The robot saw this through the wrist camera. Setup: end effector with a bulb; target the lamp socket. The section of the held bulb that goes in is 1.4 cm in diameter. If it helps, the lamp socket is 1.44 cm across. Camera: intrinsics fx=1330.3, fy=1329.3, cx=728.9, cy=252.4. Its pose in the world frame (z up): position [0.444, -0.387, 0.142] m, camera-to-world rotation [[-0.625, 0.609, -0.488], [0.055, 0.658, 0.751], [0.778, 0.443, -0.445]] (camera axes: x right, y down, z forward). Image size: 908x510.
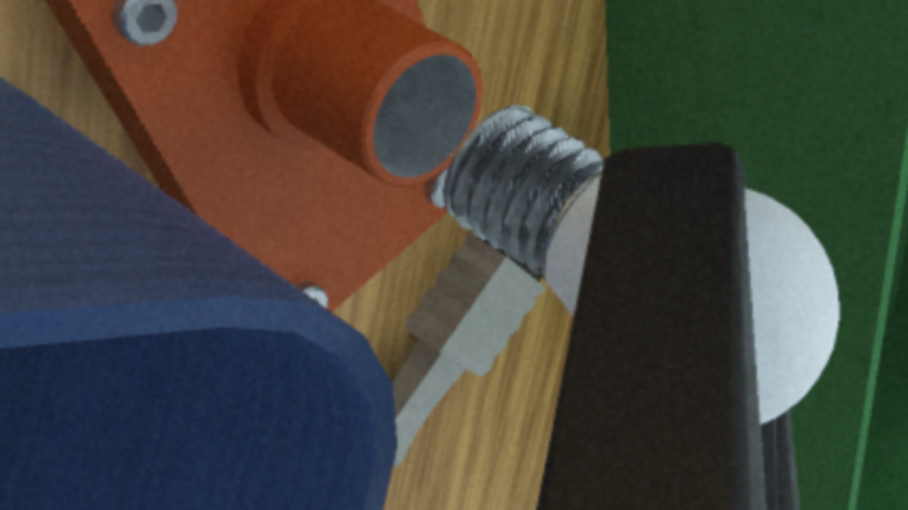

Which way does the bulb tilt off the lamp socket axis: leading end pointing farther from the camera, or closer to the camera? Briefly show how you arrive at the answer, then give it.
Leading end at (487, 161)
30 mm back along its center line: (721, 313)
If it were straight, that would be at (714, 295)
The difference has a component of 18.4 px farther from the camera
At about 4.63 px/mm, that's 18.4 / 4.63 = 4.0 mm
Its back end leans asin(4.0 / 30) = 8° that way, so its leading end points closer to the camera
So: Closer

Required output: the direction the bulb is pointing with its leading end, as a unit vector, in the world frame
[0.04, -0.13, -0.99]

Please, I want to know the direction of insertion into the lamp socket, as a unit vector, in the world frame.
[0.00, 0.00, -1.00]

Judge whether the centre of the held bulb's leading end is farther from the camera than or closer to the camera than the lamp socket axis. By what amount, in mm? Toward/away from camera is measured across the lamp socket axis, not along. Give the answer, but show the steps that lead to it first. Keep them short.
Leading end at (487, 161), lamp socket at (426, 116)
Gap along the axis ≈ 11.7 mm
Pushed straight in, it lands at (410, 116)
Its miss has a component of 14.1 px closer to the camera
Scale that way ≈ 6.28 px/mm
Offset = 14.1 / 6.28 = 2.2 mm
So: Closer, 2.2 mm

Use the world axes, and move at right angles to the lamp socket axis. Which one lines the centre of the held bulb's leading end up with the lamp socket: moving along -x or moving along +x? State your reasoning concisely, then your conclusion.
Move down in the image ≈ -0.8 mm, along [0.86, 0.52, 0.00]
Move farther from the camera ≈ 2.3 mm, along [-0.52, 0.86, 0.00]
x: -0.8 × 0.86 + 2.3 × -0.52 = -1.9 mm
So: -x

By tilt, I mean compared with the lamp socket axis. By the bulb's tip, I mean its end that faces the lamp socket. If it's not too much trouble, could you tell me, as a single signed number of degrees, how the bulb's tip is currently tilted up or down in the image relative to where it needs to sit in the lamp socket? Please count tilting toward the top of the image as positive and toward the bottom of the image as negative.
+2°

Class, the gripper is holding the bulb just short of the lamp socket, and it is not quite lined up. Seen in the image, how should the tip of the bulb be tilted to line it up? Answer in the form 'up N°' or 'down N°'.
down 2°
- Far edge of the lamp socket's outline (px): (463, 138)
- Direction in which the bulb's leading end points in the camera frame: [-0.80, -0.50, 0.32]
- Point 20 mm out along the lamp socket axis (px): (560, 195)
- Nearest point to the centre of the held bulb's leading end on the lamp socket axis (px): (503, 161)
